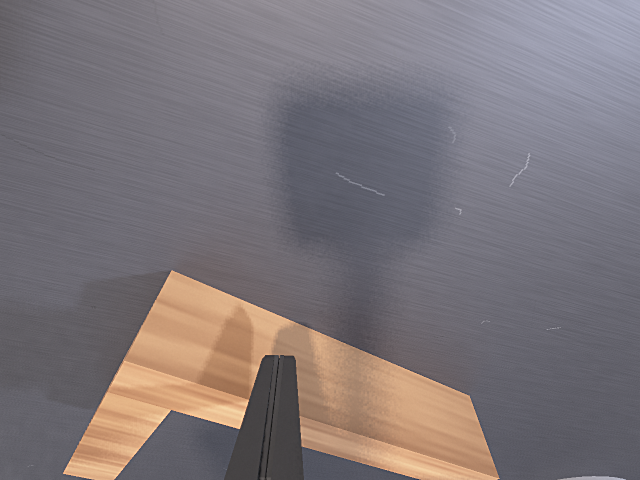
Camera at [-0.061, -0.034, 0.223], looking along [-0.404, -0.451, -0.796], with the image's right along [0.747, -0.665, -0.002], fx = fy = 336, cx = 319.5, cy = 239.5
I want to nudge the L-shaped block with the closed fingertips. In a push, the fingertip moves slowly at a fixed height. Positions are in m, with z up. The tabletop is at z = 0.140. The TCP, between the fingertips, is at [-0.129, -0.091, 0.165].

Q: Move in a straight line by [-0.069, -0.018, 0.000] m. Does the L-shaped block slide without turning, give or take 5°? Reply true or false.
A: false

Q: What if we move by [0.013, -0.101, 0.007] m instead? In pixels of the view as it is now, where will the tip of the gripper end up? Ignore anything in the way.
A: [482, 471]
